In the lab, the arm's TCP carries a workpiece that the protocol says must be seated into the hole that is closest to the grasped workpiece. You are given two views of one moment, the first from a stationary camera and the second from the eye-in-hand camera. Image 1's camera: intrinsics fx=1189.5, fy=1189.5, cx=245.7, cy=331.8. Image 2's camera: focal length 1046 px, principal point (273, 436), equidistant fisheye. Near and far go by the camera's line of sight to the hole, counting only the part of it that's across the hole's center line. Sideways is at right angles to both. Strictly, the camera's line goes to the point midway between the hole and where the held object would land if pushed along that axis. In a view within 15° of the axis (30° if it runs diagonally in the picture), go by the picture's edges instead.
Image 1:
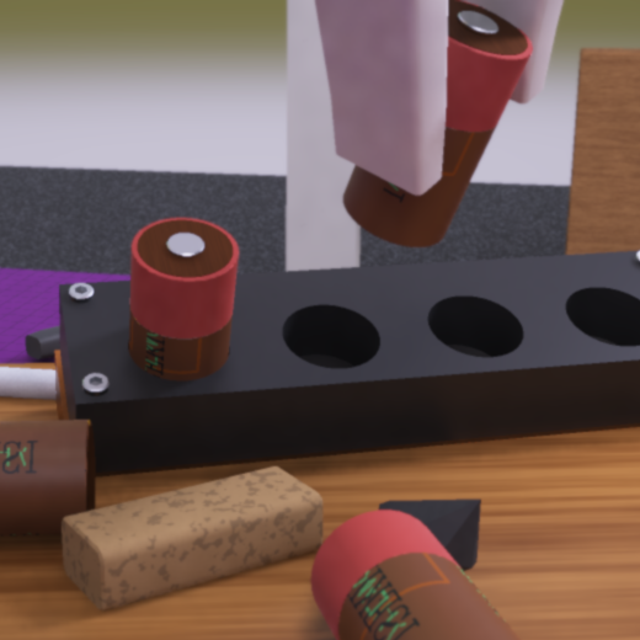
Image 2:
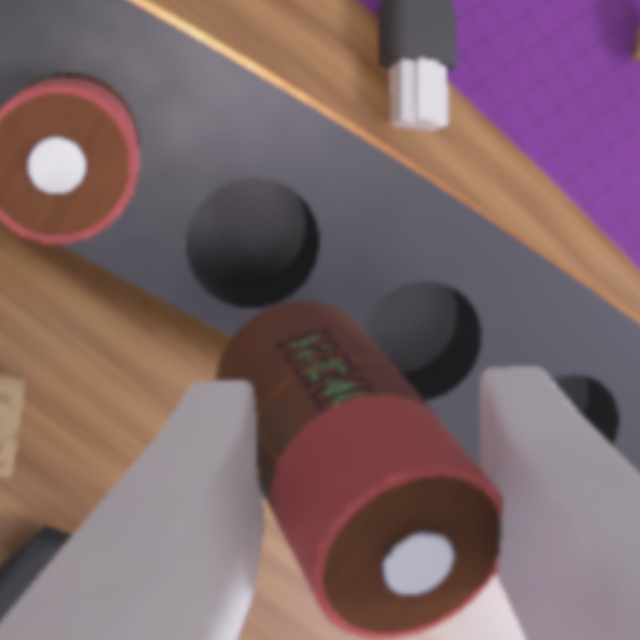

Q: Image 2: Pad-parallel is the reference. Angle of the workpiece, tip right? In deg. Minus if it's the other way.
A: -19
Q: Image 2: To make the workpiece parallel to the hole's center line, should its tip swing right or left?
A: right
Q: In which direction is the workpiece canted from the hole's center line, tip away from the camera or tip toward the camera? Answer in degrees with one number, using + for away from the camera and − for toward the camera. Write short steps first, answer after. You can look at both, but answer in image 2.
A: If it were straight, the workpiece would be seen about 22° from end-on
It's seen about 32° from end-on
Its rear end leans 32 - 22 = 10° away from the camera, so its tip points toward the camera
Answer: -10
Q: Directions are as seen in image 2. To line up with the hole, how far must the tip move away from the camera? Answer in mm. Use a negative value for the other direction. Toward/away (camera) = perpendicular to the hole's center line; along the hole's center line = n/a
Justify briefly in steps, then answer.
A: Image 2: tip at (293, 374), hole at (253, 244)
Image 1: tip at (393, 215), hole at (331, 335)
Let g be the gap along the axis, d the offset away from image 2's camera, and s the offset to the right in image 2
s ≈ -3.4 mm
In image 2 it looks 21.4 mm out along the axis: 0.25 g + 0.97 d + 0.03 s = 21.4
In image 1 it looks 30.9 mm out along the axis: 0.77 g - 0.14 d + 0.62 s = 30.9
Solving: g = 44.8 mm, d = 10.6 mm
Answer: -10.6
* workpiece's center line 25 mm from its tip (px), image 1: (432, 125)
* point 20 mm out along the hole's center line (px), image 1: (341, 276)
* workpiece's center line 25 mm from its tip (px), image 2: (346, 454)
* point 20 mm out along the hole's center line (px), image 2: (266, 268)
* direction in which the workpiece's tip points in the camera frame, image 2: [-0.28, -0.49, 0.82]
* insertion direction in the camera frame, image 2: [-0.13, -0.39, 0.91]
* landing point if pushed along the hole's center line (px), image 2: (260, 298)
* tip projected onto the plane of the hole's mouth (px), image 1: (365, 355)
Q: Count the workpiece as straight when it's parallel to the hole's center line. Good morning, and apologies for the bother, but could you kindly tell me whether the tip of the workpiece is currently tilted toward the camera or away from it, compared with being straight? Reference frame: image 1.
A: Toward
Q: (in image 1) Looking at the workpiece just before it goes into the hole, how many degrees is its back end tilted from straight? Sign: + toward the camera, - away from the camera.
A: -3°
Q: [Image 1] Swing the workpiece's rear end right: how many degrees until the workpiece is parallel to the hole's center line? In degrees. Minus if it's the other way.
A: -11
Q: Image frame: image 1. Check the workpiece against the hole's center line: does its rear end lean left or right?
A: right
